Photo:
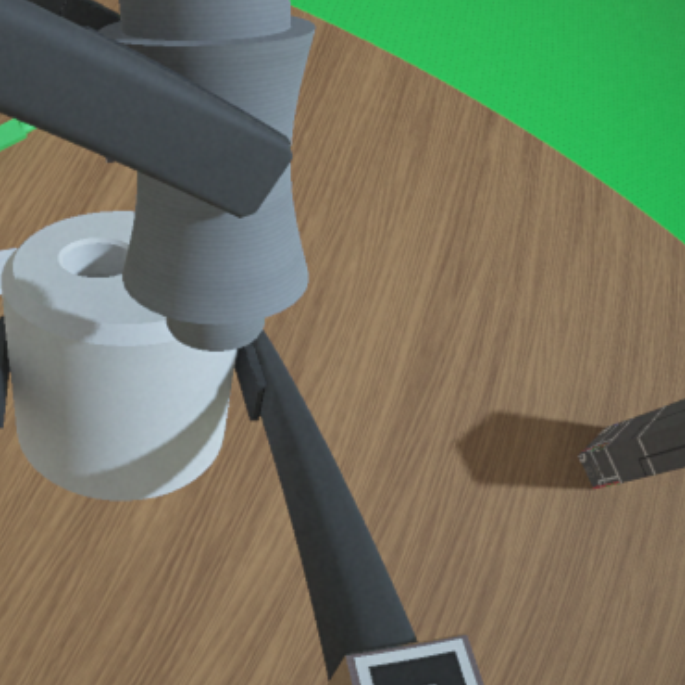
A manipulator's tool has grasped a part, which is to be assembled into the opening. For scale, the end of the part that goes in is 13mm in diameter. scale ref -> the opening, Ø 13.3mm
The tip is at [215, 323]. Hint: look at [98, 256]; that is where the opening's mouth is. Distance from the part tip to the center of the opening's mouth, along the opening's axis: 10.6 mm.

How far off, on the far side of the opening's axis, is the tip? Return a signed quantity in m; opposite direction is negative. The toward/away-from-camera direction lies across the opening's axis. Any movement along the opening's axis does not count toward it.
-0.0347
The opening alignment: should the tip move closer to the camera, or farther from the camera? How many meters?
Farther, 0.0347 m
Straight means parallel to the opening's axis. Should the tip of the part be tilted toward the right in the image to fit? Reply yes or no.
no
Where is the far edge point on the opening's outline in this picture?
[101, 239]
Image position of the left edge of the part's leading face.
[168, 325]
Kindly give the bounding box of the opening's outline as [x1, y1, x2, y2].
[62, 239, 134, 275]
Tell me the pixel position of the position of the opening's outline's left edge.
[62, 255]
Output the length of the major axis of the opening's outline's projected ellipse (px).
72 px
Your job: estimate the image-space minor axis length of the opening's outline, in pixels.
36 px
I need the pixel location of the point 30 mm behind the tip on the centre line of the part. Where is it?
[210, 98]
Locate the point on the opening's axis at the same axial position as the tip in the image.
[97, 204]
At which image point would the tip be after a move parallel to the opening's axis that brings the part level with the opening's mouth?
[208, 385]
